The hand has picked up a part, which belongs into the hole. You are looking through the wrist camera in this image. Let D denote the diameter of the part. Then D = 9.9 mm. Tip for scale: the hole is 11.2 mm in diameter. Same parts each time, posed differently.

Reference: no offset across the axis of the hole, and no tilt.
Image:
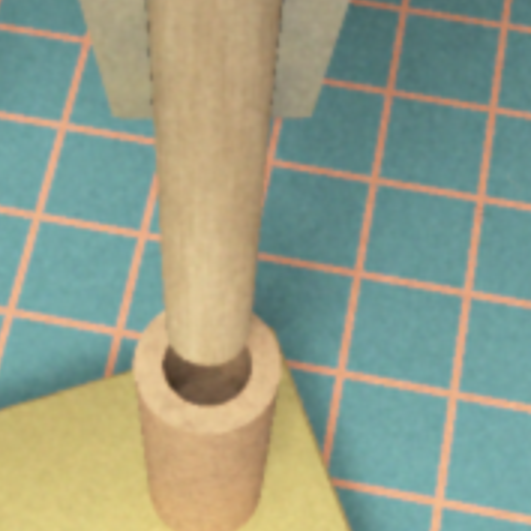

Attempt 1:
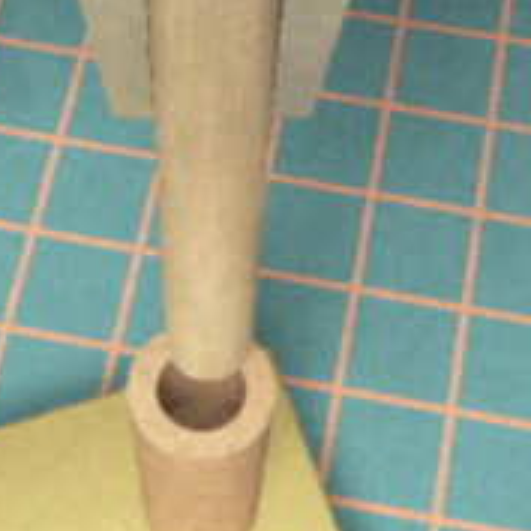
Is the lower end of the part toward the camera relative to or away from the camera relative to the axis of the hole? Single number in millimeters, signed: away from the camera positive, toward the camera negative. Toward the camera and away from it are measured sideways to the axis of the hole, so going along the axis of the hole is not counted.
+1.3

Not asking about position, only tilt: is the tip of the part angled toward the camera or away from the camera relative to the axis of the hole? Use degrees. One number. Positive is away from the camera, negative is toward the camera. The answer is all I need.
-3

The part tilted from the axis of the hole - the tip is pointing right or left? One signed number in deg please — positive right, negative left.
0

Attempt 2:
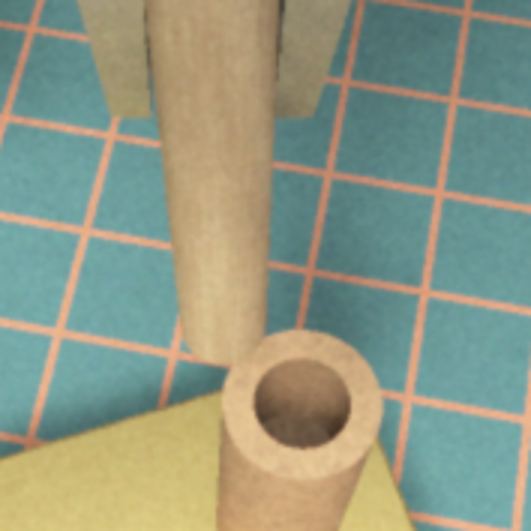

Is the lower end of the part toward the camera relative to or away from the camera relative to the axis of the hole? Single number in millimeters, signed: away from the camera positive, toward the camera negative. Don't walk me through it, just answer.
+7.7

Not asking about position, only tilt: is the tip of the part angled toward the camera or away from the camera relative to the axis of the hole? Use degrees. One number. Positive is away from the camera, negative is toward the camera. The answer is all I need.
0

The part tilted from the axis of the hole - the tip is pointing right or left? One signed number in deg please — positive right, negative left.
+2

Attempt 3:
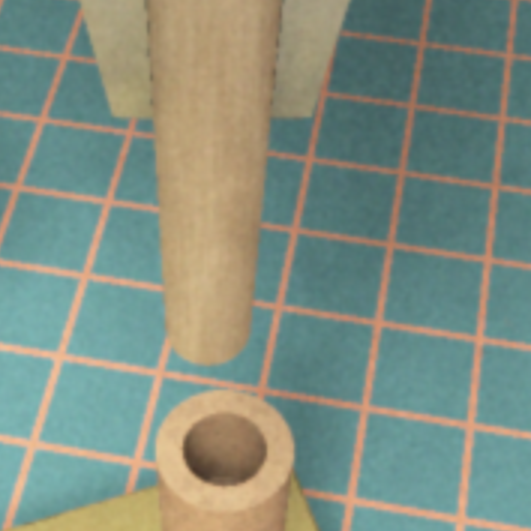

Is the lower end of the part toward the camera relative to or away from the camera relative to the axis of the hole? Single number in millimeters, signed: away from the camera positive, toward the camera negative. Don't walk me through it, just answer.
+2.4

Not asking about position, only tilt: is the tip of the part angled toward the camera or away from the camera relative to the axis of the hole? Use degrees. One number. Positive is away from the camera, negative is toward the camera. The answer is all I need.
+10

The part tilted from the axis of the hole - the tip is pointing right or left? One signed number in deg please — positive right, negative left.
-1

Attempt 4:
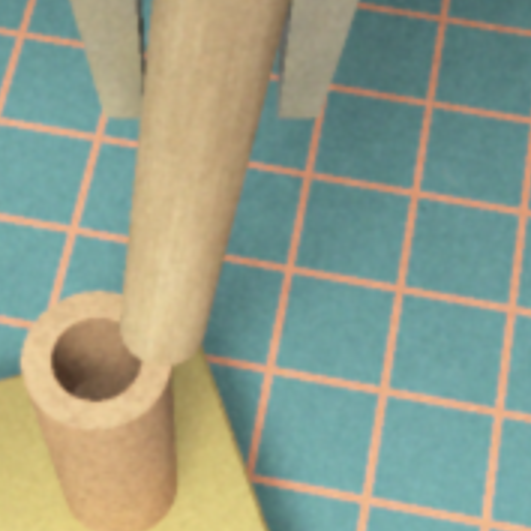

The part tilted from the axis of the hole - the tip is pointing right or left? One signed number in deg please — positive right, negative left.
-6

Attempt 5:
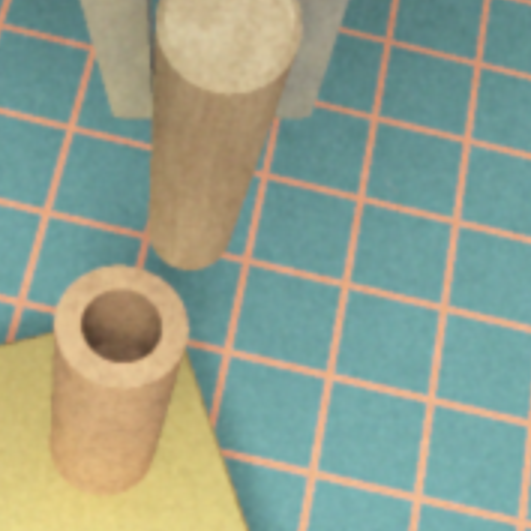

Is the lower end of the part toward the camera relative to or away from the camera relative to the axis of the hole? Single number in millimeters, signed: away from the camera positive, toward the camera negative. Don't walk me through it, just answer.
+2.3

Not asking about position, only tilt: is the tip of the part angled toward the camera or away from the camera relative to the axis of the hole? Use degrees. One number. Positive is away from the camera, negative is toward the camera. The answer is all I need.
+17

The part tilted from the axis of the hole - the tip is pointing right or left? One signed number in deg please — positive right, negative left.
+1

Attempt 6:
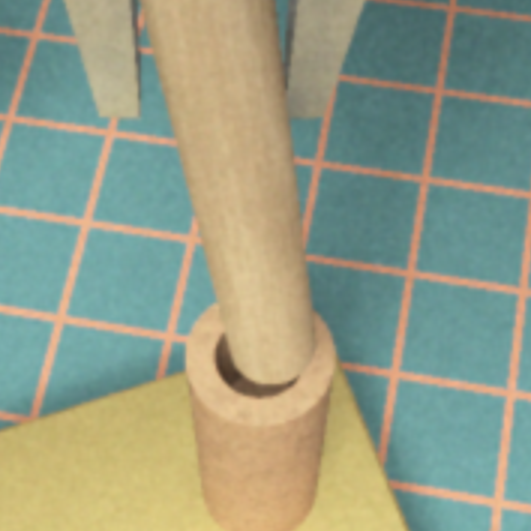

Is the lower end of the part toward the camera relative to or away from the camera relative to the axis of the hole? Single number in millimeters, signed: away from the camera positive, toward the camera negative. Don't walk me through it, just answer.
-3.0

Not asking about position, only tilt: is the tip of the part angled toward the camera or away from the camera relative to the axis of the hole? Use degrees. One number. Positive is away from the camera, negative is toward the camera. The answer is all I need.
-2

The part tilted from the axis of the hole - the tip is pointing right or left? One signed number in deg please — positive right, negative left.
+6
